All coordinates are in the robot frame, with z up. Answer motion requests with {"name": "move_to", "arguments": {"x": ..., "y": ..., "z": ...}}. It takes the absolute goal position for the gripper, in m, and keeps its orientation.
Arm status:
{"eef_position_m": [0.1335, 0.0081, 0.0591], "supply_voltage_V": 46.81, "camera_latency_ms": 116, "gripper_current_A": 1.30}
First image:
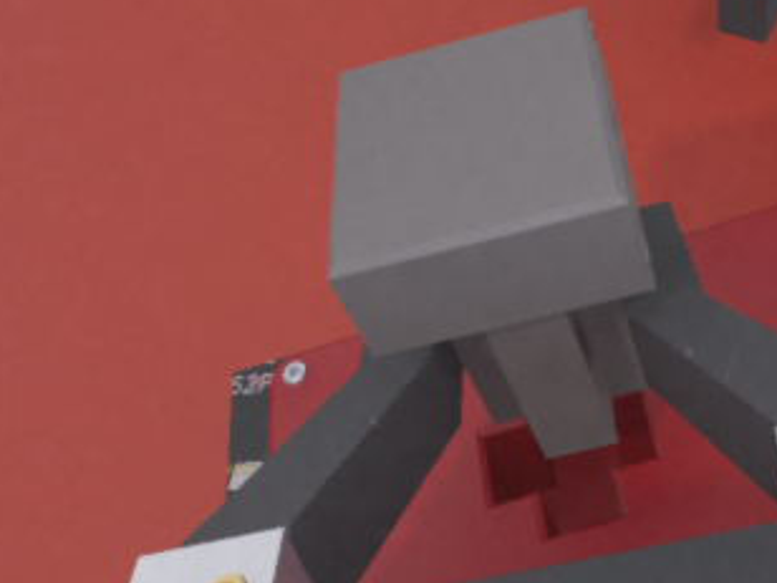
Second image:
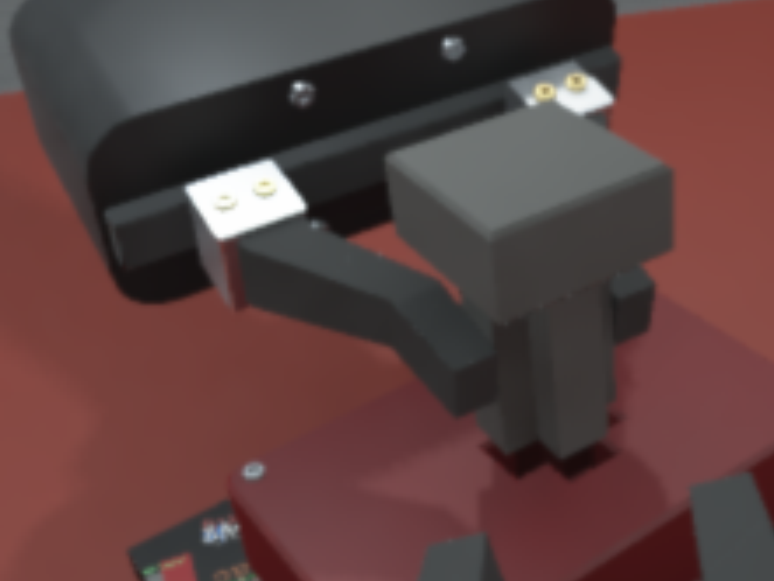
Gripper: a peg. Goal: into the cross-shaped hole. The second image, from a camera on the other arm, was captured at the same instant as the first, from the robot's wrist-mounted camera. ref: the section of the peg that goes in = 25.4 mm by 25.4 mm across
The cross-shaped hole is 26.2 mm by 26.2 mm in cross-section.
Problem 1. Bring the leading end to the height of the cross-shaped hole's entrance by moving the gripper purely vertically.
{"name": "move_to", "arguments": {"x": 0.1335, "y": 0.0081, "z": 0.0502}}
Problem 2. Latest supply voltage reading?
46.81 V
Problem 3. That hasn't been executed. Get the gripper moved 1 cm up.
{"name": "move_to", "arguments": {"x": 0.1335, "y": 0.0081, "z": 0.0691}}
